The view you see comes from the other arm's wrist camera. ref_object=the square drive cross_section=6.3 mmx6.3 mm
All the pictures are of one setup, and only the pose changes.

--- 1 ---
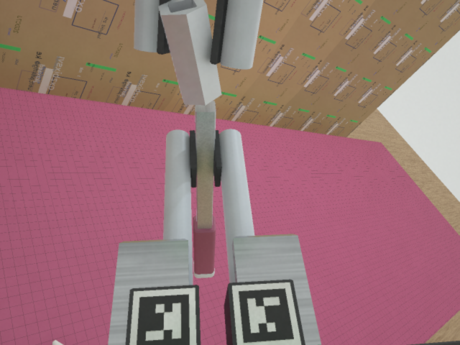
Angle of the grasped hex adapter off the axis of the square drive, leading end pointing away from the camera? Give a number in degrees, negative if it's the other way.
1
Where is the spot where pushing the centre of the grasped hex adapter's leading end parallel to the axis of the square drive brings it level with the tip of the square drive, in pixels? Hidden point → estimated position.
[201, 107]
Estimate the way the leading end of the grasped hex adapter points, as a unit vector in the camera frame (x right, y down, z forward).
[0.13, 0.71, 0.70]

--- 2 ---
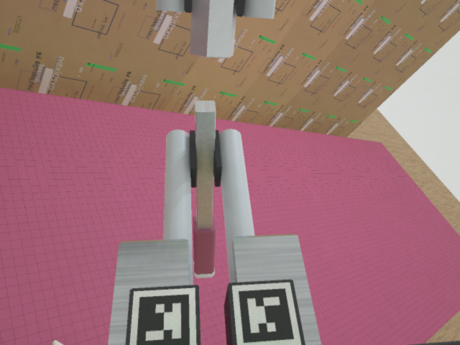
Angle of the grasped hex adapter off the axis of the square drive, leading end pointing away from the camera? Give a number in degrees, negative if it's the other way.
-19
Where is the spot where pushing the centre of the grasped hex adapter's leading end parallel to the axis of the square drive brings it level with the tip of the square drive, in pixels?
[210, 100]
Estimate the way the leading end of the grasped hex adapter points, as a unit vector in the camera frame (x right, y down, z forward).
[-0.09, 0.91, 0.42]

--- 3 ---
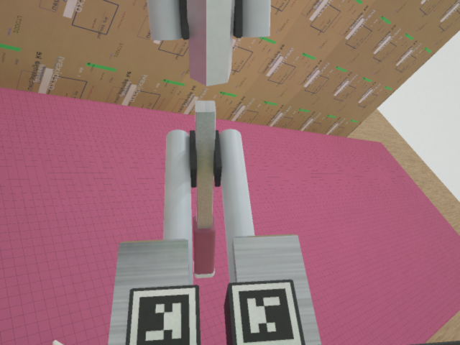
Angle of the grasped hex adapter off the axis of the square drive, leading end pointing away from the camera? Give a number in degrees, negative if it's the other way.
4
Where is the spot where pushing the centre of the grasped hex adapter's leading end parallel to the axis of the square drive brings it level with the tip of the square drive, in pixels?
[210, 100]
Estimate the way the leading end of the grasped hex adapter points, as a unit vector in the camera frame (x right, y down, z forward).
[-0.05, 0.68, 0.73]

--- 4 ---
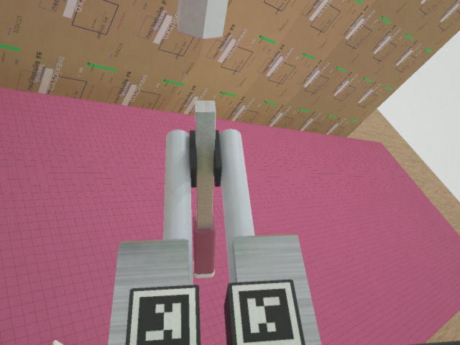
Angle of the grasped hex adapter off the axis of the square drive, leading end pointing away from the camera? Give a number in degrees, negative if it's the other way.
-5
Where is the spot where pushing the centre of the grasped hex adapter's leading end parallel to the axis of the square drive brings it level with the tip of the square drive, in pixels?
[199, 107]
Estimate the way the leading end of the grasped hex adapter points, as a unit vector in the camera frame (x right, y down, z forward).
[-0.18, 0.77, 0.61]

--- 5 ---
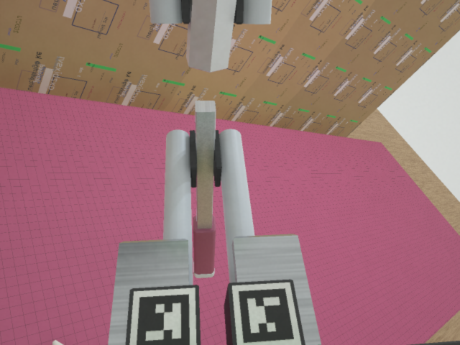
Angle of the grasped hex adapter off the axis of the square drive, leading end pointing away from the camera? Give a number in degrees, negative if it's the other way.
-4
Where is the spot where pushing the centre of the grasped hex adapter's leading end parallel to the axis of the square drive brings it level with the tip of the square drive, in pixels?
[206, 100]
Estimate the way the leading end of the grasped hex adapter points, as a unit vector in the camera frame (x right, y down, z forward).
[-0.13, 0.77, 0.63]

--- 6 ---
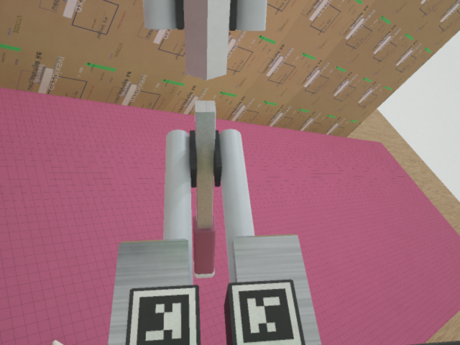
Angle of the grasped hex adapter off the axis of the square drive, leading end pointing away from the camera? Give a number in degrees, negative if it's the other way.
0
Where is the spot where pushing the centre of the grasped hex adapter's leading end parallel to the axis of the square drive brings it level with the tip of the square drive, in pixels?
[205, 106]
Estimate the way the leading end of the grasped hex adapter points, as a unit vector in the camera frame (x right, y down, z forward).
[-0.05, 0.72, 0.69]

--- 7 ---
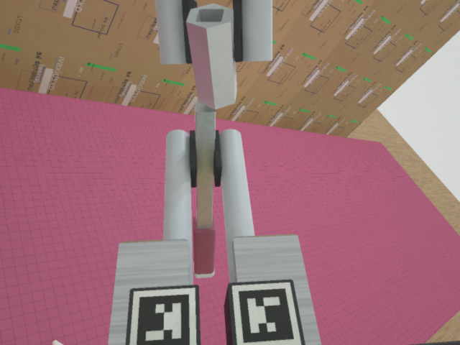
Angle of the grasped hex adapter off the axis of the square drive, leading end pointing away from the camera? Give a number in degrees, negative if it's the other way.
7
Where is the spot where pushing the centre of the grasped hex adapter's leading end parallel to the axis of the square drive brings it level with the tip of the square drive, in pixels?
[217, 102]
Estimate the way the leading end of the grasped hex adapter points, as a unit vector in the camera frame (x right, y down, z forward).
[0.05, 0.64, 0.77]

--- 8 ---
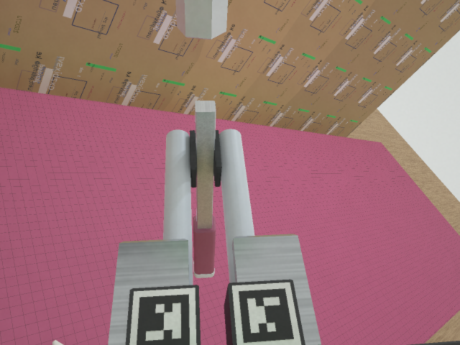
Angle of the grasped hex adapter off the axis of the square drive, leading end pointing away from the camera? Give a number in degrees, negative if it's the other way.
0
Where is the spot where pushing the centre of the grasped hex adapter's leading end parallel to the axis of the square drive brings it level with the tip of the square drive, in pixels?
[201, 107]
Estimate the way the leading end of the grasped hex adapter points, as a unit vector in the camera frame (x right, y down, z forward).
[-0.05, 0.72, 0.69]
